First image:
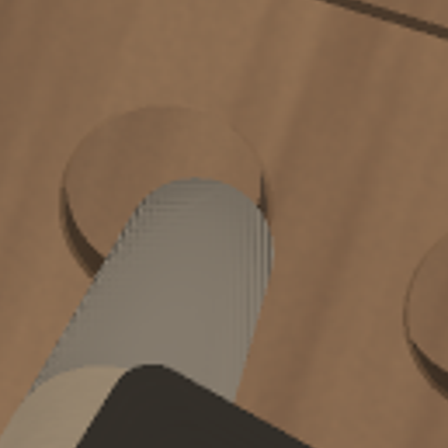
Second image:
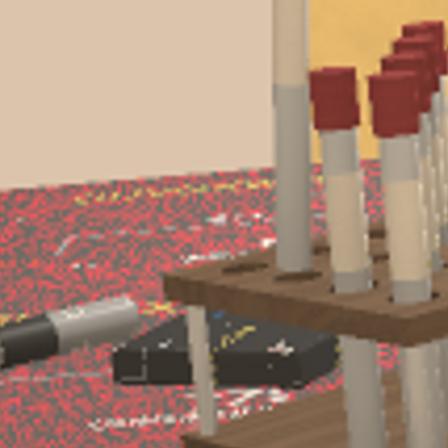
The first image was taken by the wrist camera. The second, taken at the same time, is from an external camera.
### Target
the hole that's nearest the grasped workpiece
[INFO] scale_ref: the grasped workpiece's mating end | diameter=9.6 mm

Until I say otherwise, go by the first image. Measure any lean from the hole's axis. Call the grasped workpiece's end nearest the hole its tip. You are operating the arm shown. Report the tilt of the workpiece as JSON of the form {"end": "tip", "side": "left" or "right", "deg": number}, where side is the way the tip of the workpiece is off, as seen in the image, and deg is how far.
{"end": "tip", "side": "right", "deg": 7}
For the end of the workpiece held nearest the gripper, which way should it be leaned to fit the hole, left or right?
right
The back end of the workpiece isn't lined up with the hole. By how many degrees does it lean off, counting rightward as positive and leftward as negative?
-7°
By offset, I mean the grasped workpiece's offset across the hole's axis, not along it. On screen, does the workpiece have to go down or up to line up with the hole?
Up
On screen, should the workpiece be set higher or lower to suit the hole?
higher
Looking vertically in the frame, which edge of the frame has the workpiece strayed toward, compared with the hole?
The bottom edge
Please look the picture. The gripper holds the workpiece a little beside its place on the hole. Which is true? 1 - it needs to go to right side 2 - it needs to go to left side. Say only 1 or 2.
2
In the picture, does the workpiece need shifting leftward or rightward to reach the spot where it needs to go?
It needs shifting leftward.
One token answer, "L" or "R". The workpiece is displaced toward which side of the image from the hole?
R
